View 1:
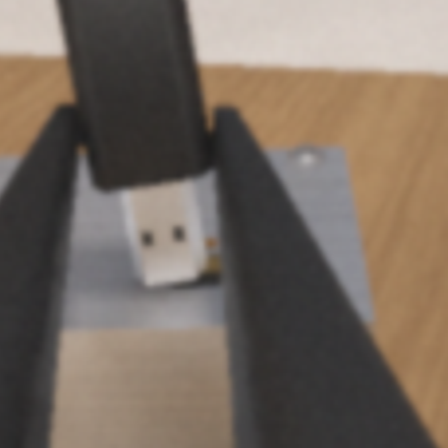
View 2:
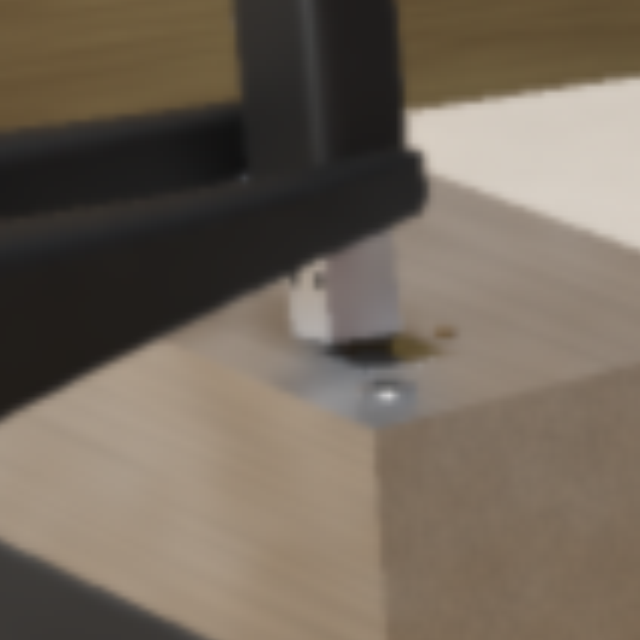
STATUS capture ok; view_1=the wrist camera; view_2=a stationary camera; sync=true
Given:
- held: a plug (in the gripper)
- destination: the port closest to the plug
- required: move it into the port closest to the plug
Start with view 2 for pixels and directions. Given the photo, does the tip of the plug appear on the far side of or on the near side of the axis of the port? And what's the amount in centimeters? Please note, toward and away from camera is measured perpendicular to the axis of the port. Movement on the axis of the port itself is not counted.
0.25 cm to the far side
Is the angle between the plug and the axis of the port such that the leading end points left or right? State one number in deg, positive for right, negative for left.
1
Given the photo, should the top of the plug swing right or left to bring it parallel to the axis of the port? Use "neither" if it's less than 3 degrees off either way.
neither
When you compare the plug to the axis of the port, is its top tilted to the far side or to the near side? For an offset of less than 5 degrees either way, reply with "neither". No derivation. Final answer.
far side
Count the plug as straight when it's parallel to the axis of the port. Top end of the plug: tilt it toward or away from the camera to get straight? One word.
toward
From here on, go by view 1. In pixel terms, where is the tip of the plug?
[171, 271]
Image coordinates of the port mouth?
[208, 270]
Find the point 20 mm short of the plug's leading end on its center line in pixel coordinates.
[141, 103]
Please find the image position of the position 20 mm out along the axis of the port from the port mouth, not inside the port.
[200, 105]
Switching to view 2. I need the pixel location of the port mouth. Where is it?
[384, 350]
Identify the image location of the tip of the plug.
[343, 335]
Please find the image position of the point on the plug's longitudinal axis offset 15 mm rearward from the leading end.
[328, 170]
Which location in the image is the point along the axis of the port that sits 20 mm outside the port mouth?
[370, 135]
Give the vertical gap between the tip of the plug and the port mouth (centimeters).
0.08
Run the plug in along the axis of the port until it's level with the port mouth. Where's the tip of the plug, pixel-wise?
[343, 343]
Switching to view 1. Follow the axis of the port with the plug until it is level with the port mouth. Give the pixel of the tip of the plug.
[172, 277]
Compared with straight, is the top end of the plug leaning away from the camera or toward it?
Away
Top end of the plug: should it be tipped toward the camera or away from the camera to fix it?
toward
